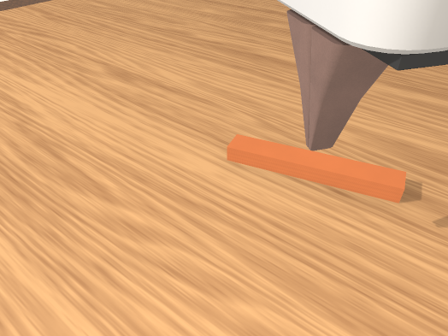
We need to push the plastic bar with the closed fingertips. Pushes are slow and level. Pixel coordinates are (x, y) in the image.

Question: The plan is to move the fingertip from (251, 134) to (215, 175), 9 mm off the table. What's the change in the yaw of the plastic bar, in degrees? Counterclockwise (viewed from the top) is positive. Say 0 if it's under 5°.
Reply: 34
